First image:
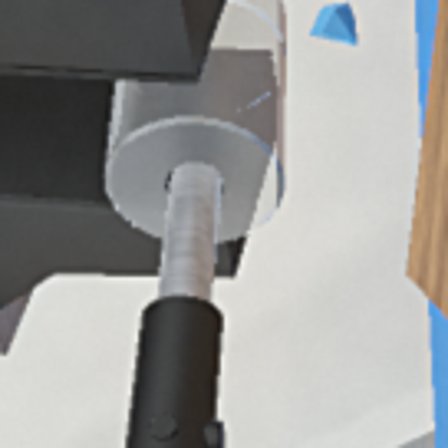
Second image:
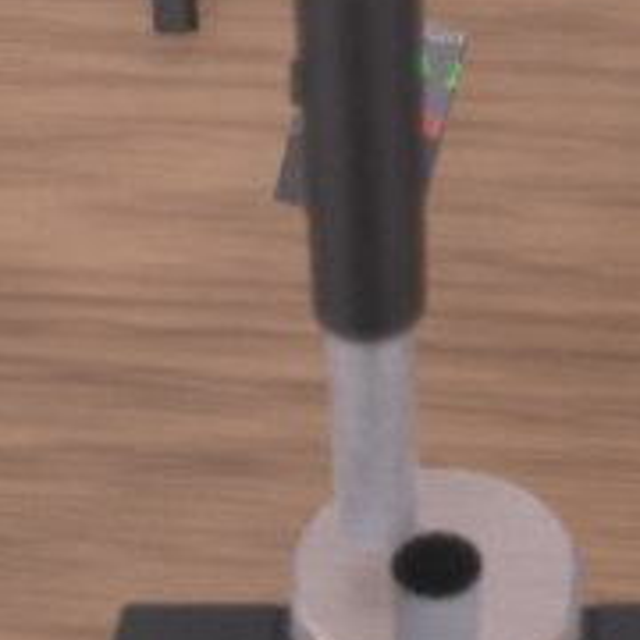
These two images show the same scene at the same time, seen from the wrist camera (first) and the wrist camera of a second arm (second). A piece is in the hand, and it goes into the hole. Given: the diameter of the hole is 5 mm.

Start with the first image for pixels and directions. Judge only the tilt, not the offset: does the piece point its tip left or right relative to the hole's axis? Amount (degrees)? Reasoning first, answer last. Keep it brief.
Tip at (196, 179)
20 mm back along its center line: (178, 361)
If it were straight, that would be at (184, 362)
The difference has a component of 6.3 px left
At about 12.85 px/mm, that's 6.3 / 12.85 = 0.5 mm
Its rear end leans asin(0.5 / 20) = 1° that way, so its tip points right
=> Right, 1 deg
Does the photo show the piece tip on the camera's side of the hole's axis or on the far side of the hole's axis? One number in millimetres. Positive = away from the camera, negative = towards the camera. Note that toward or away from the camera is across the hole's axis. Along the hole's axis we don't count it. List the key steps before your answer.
The first image: tip at (196, 179), hole at (194, 186)
The second image: tip at (377, 522), hole at (436, 564)
Let g be the gap along the axis, d the offset away from the first image's camera, and s the offset to the right in the first image
s ≈ 0.1 mm
In the first image it looks -0.6 mm out along the axis: 0.71 g + 0.7 d = -0.6
In the second image it looks -3.2 mm across the axis (right is positive): 0.98 d + 0.2 s = -3.2
Solving: g = 2.4 mm, d = -3.3 mm
=> -3.3
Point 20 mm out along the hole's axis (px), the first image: (182, 363)
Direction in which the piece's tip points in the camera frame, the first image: [0.08, -0.70, 0.71]
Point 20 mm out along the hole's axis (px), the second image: (435, 274)
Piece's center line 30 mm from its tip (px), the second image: (360, 51)
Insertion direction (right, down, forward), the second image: [-0.01, 0.83, 0.55]
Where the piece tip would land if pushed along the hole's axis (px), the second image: (378, 554)
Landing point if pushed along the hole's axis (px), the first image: (197, 159)
